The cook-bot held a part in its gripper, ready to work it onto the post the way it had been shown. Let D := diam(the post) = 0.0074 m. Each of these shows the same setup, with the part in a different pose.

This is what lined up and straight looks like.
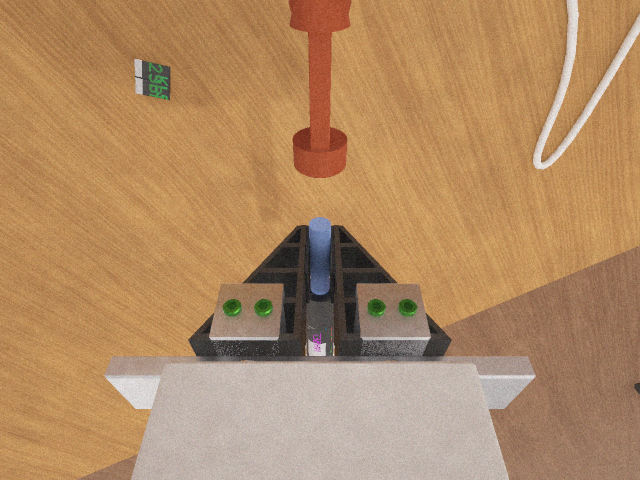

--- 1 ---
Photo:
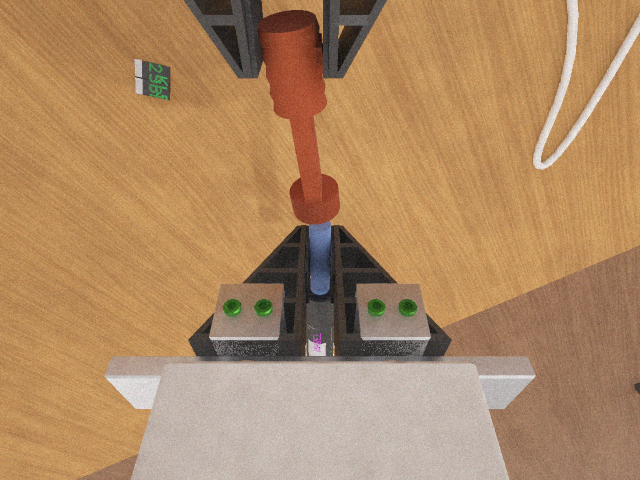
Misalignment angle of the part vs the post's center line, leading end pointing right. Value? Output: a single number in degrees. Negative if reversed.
6
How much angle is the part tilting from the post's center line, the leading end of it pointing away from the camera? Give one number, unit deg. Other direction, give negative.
6
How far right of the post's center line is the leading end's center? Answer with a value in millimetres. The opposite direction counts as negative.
-1
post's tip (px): (319, 224)

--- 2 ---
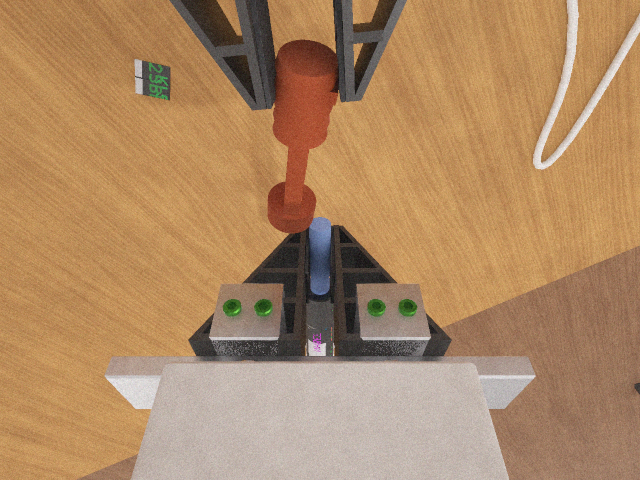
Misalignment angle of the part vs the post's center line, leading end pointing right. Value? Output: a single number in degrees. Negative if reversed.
-7
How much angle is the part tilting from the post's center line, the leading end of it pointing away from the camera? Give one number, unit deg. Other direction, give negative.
15
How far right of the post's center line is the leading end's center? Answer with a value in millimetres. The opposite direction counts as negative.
-10
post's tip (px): (319, 224)

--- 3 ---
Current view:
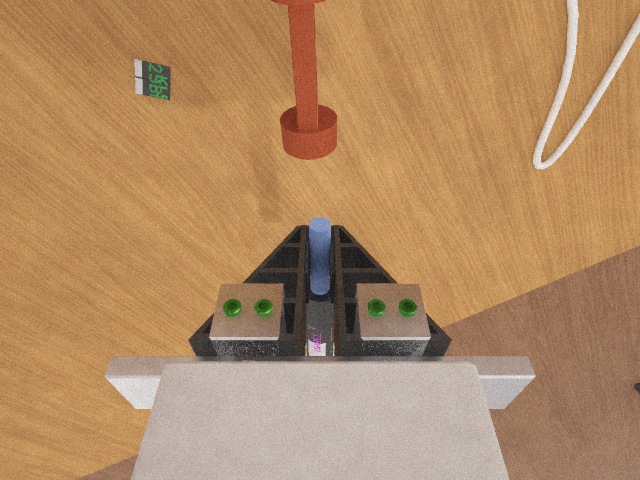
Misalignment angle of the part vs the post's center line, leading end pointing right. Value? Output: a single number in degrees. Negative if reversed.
2
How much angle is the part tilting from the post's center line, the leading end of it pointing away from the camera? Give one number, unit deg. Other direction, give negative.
4
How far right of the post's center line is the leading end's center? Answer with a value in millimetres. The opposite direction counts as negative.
-3
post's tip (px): (319, 224)

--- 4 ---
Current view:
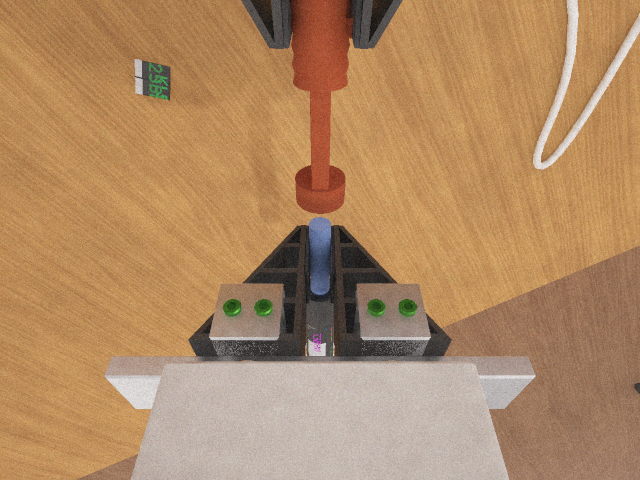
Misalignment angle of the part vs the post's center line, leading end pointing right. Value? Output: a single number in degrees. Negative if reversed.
0
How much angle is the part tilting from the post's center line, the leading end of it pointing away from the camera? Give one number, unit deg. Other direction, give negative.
0
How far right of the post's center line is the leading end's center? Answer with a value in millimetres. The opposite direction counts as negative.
0
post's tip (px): (319, 224)

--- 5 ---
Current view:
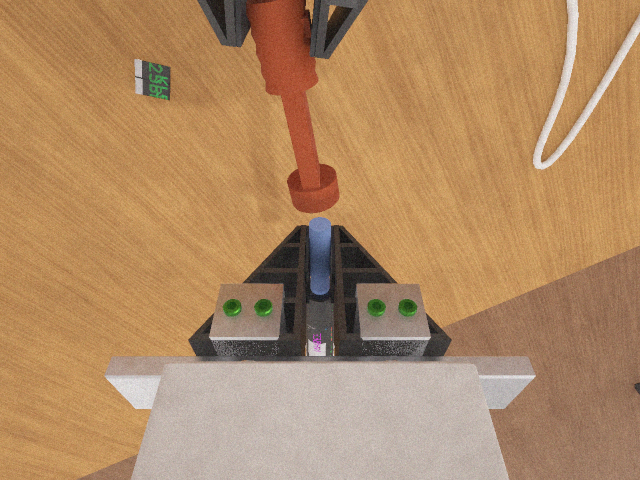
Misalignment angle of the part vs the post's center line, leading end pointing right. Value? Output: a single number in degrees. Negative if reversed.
9
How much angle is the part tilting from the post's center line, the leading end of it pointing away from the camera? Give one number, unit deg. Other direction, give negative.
0
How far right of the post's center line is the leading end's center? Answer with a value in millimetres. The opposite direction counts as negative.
-1
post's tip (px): (319, 224)

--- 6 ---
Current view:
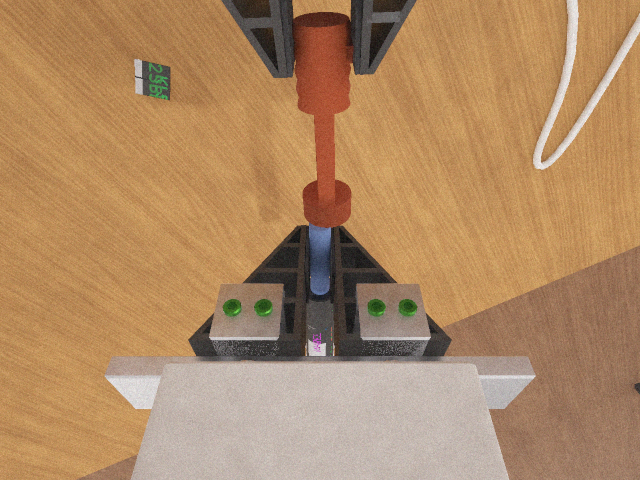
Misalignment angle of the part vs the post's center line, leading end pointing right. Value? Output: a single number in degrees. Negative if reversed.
2
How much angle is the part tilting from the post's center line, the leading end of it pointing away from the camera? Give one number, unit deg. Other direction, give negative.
1
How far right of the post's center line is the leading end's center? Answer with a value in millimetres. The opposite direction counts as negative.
2
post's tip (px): (319, 224)

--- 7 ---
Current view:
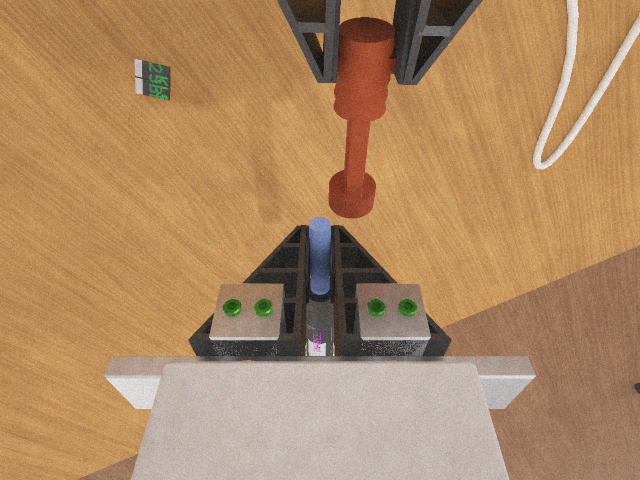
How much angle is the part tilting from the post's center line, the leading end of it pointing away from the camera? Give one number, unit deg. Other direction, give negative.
9
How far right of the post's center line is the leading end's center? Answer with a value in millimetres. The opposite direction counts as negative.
10
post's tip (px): (319, 224)
